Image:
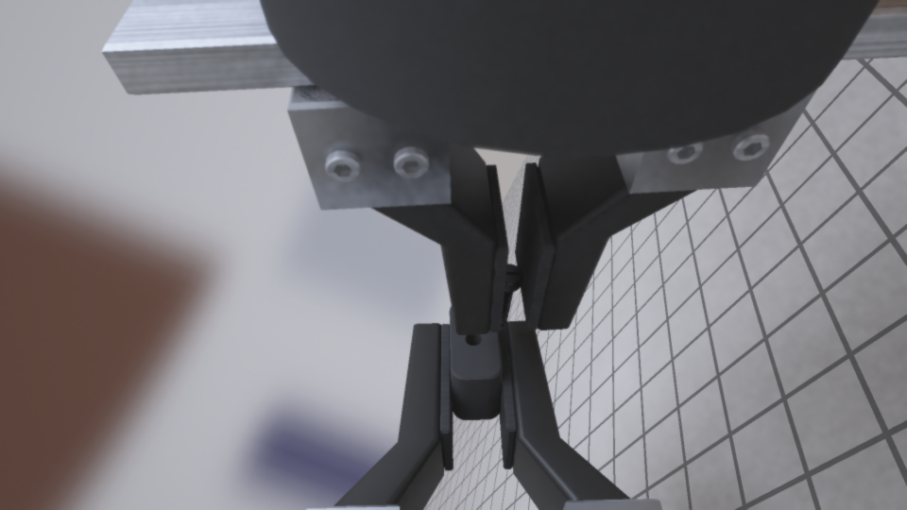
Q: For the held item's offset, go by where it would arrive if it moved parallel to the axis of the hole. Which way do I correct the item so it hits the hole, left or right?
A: left

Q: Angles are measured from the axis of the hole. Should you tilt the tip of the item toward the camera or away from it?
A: toward

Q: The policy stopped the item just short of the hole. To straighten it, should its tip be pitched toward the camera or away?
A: Its tip should be pitched toward the camera.

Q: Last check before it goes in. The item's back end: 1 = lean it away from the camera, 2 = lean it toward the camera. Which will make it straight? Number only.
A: 1

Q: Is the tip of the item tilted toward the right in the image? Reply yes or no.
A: no

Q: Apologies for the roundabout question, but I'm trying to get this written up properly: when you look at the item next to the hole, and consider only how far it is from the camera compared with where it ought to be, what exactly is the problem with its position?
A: It's too far from the camera

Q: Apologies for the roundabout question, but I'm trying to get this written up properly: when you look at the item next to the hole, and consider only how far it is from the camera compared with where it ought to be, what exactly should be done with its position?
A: Move it closer to the camera

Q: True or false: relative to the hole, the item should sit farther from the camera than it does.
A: False
